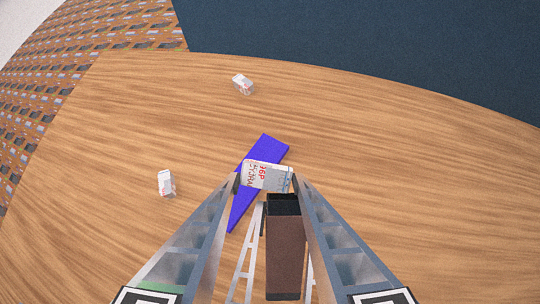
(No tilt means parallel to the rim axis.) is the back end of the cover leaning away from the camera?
yes
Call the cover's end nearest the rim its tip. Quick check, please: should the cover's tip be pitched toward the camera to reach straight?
No
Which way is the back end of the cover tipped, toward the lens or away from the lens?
Away from the lens
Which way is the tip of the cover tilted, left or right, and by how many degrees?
Left, 10 degrees
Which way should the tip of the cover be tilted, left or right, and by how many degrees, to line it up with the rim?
Right, 10 degrees
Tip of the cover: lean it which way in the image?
Right
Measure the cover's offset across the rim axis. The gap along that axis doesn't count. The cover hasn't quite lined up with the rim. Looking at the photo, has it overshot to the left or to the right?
It has overshot to the left.
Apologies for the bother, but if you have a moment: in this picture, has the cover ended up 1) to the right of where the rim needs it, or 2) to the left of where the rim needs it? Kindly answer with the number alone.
2
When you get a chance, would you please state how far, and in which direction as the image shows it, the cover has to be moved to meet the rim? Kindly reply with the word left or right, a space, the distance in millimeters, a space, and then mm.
right 14.1 mm
